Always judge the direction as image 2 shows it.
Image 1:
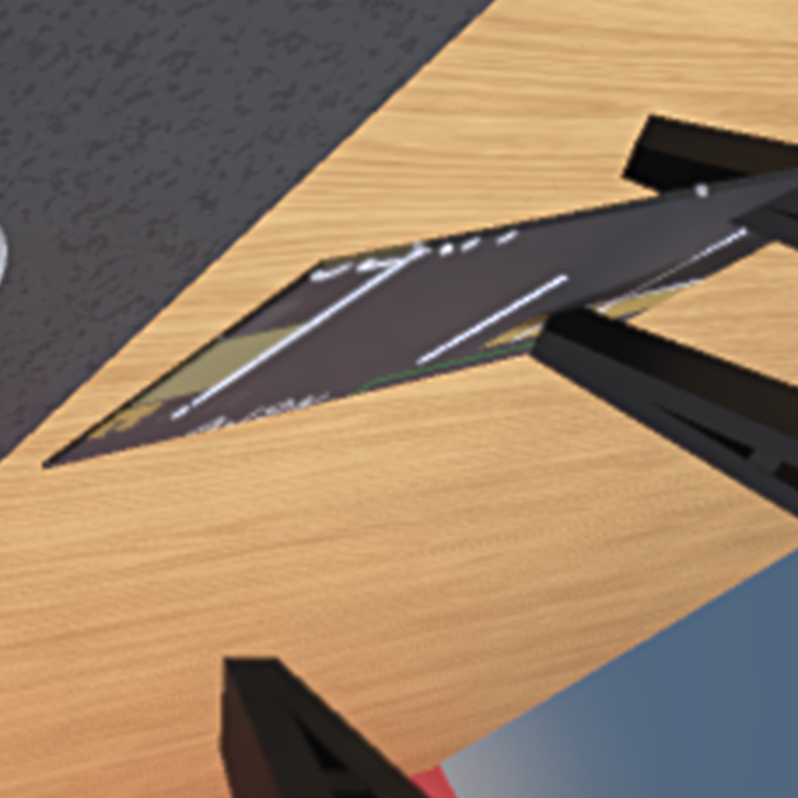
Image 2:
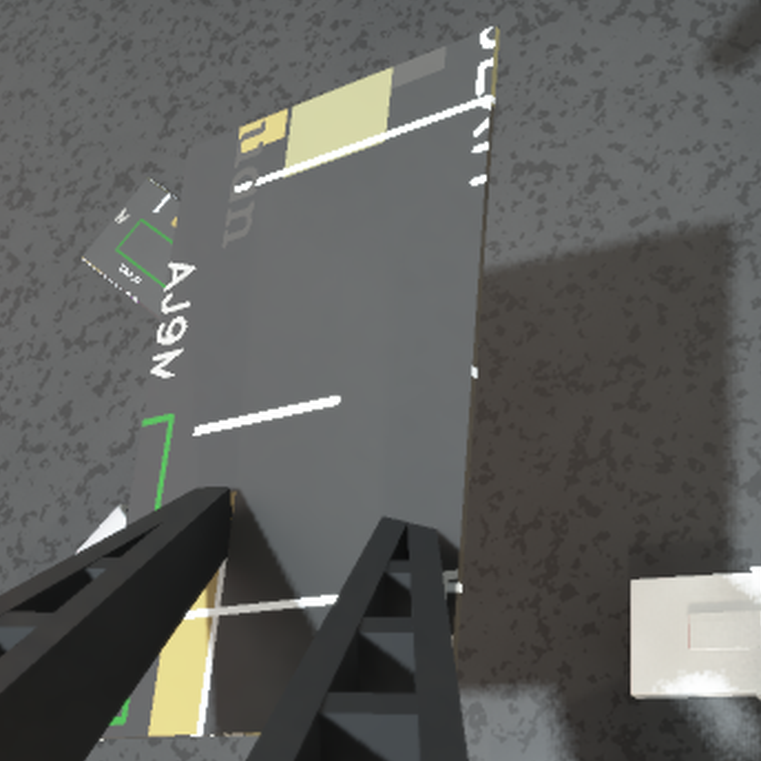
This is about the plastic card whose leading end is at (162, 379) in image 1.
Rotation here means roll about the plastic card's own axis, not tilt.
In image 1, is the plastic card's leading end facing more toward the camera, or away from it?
Toward

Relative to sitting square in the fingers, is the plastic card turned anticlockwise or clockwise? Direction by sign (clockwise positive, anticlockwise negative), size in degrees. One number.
-29.7

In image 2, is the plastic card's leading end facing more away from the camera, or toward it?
Away

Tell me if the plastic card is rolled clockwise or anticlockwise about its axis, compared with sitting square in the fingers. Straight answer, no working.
Anticlockwise
